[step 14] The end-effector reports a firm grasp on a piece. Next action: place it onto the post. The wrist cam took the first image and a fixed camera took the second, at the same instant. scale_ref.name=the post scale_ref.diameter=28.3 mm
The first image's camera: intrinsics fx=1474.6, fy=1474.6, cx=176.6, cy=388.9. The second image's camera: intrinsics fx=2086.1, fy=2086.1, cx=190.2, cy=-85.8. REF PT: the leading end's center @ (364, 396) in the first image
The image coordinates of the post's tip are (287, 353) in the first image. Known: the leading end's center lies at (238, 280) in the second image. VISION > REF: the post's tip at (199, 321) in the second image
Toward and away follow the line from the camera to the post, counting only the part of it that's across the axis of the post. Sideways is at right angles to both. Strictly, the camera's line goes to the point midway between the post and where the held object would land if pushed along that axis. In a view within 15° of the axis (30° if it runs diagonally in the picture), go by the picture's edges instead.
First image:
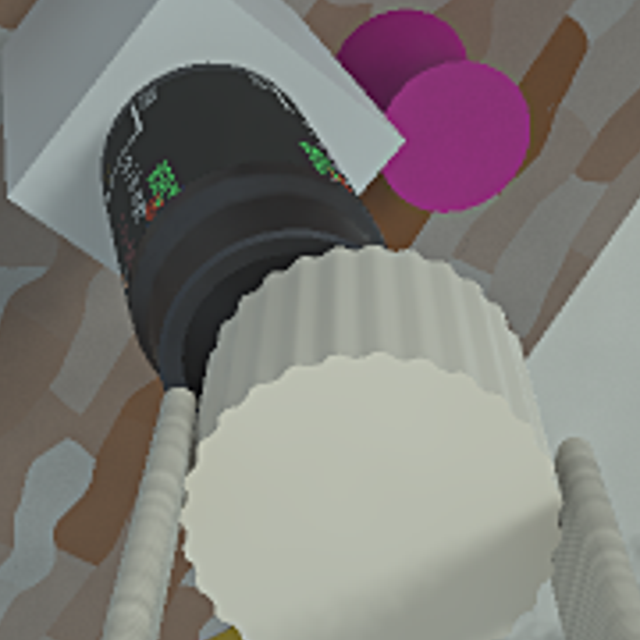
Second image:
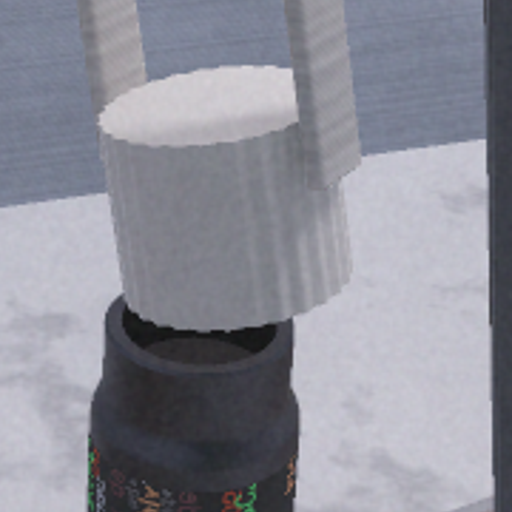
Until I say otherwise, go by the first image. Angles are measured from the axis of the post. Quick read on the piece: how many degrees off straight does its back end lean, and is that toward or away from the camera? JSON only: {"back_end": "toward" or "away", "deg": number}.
{"back_end": "toward", "deg": 6.9}

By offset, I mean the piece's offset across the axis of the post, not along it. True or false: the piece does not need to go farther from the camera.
True

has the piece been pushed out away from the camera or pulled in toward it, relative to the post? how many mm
pushed out away from the camera, 3.5 mm

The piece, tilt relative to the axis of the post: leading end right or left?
right
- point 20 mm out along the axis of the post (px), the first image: (324, 439)
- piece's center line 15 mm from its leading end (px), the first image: (366, 463)
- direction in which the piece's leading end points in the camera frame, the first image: [0.10, -0.42, 0.90]
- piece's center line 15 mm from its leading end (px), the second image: (225, 183)
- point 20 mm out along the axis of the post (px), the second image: (205, 202)
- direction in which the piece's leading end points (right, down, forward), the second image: [0.13, 0.96, 0.23]
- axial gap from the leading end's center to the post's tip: 9.6 mm
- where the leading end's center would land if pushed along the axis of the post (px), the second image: (235, 337)
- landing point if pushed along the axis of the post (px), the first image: (344, 357)
